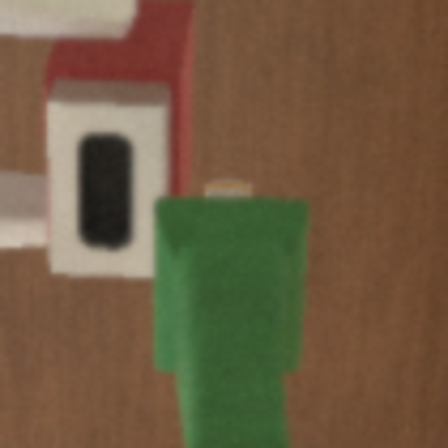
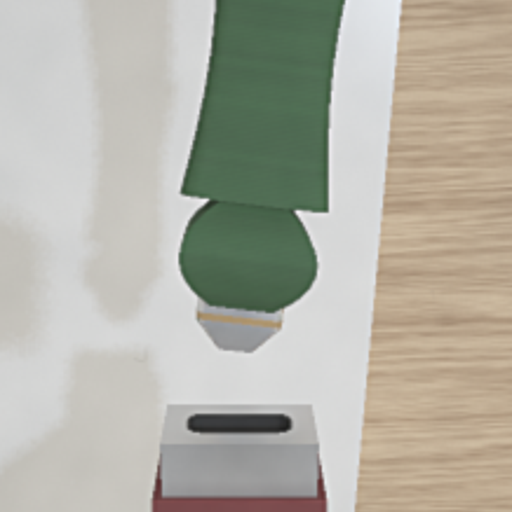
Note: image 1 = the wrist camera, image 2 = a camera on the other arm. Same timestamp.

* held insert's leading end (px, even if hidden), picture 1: (226, 212)
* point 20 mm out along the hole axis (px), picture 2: (239, 296)
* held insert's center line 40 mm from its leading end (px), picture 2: (267, 93)
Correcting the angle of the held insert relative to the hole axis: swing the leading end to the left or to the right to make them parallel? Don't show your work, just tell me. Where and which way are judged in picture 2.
right
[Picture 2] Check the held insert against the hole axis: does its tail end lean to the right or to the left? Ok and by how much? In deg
right, 7°
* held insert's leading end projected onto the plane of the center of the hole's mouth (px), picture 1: (228, 191)
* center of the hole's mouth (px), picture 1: (106, 192)
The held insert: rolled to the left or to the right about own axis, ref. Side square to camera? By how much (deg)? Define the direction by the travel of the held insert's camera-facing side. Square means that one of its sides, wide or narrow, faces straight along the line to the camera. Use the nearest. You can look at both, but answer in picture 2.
right, 2°
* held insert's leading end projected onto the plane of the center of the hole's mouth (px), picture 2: (235, 385)
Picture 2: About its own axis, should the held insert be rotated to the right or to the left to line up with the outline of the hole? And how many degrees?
0°
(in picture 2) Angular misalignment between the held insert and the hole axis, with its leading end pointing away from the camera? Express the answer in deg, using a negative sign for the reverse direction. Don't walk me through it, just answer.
-3
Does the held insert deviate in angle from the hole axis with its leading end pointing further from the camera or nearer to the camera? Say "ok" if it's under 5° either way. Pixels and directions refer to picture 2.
ok
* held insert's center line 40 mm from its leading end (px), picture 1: (234, 416)
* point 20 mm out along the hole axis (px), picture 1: (88, 261)
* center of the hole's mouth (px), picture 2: (239, 423)
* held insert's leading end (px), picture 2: (235, 349)
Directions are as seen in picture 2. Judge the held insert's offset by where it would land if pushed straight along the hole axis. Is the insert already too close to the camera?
No
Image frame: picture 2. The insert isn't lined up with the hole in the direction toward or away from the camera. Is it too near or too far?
Too far
